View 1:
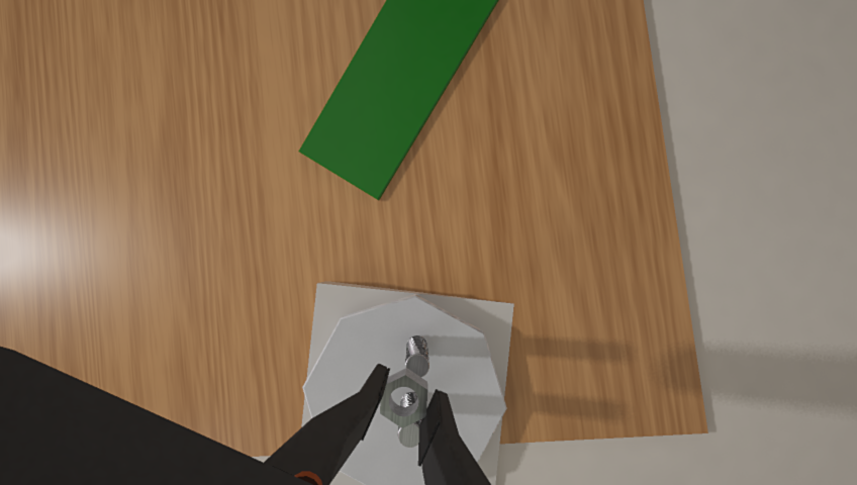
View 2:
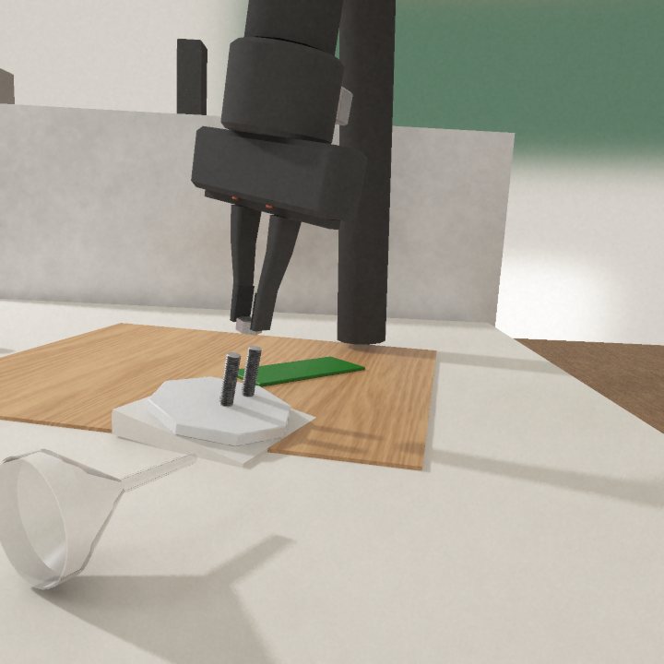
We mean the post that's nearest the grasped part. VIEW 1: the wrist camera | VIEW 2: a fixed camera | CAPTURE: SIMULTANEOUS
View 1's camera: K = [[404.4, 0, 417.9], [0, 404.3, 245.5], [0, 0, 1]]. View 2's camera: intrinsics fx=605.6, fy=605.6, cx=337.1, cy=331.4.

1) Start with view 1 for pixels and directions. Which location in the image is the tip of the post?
(417, 366)
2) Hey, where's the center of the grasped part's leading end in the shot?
(405, 392)
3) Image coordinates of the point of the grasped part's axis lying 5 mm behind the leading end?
(404, 397)
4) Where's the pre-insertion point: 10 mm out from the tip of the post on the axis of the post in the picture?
(417, 374)
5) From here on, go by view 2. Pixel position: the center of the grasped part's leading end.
(248, 331)
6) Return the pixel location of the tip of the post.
(255, 347)
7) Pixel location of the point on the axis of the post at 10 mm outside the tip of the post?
(257, 334)
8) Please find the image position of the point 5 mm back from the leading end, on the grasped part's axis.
(249, 324)
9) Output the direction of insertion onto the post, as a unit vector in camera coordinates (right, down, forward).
[-0.20, 0.95, 0.24]
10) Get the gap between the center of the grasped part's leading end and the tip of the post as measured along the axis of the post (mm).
12.1
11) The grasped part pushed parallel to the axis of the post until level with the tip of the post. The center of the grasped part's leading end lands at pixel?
(245, 347)
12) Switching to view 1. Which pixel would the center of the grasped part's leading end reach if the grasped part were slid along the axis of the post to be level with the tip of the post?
(405, 381)
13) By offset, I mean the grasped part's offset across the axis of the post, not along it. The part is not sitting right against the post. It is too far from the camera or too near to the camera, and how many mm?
Too far from the camera, by 6.3 mm.
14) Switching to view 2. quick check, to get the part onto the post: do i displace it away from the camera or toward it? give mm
away from the camera, 3.8 mm
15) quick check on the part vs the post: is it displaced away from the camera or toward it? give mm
toward the camera, 3.8 mm
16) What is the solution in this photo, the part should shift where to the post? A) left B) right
B
